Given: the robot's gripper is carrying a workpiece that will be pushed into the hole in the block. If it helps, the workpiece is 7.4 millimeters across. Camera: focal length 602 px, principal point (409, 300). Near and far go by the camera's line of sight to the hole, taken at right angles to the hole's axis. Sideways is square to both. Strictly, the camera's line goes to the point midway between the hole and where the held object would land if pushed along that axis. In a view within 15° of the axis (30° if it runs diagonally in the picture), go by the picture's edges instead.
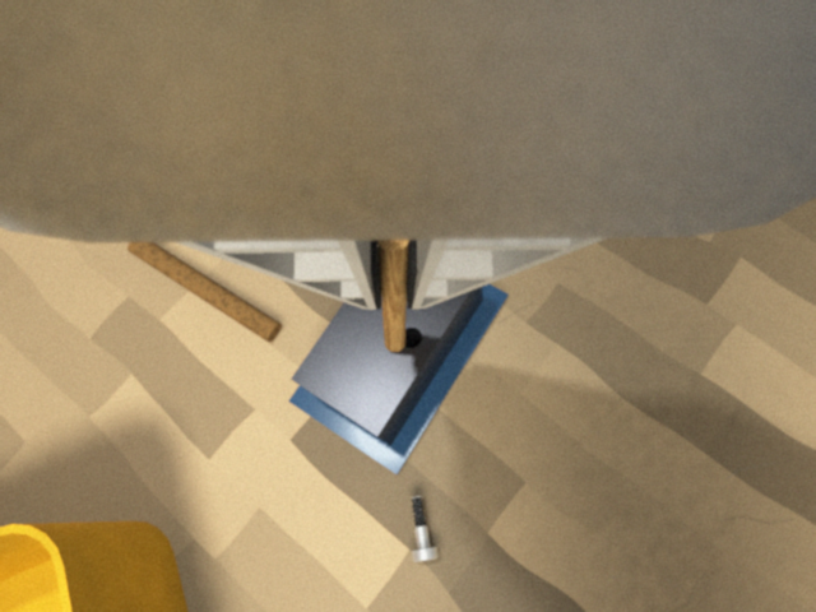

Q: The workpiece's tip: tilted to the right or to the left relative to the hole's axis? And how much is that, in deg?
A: 8° left
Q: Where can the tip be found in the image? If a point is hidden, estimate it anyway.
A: (394, 342)
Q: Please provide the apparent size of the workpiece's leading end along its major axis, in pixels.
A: 21
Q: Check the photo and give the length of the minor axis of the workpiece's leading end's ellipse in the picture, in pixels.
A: 19
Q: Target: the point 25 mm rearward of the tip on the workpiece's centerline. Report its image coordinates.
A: (394, 317)
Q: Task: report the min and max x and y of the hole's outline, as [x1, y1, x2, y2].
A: [400, 327, 422, 348]
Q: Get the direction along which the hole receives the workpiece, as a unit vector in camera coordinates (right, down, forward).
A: [0.12, 0.33, 0.94]
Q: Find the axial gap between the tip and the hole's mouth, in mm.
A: 1.6
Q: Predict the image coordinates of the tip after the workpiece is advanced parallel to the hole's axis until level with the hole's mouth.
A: (395, 343)
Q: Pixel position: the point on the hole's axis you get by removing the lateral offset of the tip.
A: (411, 336)
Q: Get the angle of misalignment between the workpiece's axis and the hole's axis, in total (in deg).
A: 8
